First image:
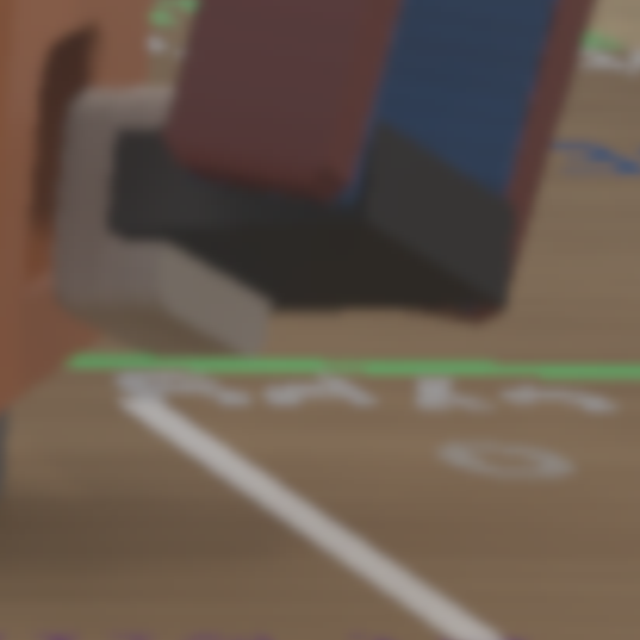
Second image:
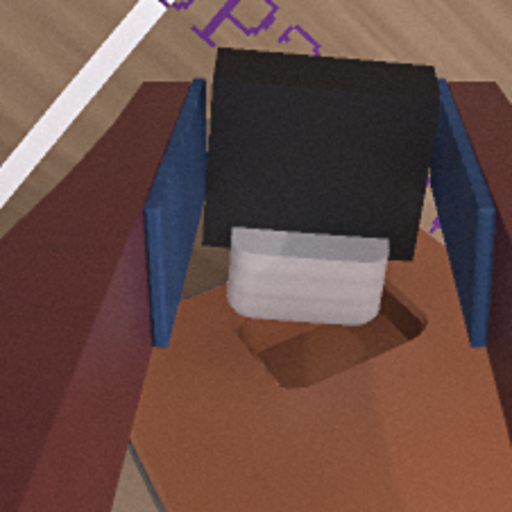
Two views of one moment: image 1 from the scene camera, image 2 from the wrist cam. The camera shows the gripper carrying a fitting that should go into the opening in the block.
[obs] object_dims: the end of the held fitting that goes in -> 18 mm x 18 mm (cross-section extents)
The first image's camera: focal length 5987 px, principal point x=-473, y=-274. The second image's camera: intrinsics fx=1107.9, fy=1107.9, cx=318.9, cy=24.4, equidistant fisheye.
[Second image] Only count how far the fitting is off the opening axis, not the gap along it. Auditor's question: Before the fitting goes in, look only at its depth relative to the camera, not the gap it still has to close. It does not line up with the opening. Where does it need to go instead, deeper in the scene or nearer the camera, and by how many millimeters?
Nearer the camera, 4.8 mm
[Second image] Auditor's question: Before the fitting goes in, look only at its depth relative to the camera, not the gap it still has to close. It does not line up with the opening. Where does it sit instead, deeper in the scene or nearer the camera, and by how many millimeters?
Deeper in the scene, 4.8 mm
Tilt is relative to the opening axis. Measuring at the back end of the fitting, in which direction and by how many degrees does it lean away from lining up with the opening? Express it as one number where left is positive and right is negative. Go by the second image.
-17°
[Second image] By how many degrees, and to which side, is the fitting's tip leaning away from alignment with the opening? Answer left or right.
17 degrees, left
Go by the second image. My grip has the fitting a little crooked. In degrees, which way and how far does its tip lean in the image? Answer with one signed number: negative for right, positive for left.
17°
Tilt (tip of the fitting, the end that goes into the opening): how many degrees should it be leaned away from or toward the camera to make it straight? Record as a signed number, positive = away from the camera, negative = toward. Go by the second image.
-7°
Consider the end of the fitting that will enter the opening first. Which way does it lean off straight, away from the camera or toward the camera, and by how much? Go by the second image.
Away from the camera, 7°
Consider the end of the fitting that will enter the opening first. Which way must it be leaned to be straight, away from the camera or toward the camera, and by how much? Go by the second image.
Toward the camera, 7°
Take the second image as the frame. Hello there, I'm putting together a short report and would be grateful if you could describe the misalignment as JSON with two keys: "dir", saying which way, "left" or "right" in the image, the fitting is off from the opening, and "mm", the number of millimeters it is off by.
{"dir": "left", "mm": 1.6}
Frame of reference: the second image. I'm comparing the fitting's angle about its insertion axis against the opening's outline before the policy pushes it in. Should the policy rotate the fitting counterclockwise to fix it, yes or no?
Yes.
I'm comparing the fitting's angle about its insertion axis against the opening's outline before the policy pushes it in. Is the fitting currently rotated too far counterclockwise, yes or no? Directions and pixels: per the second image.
No.
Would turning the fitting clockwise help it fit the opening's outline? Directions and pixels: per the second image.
No.
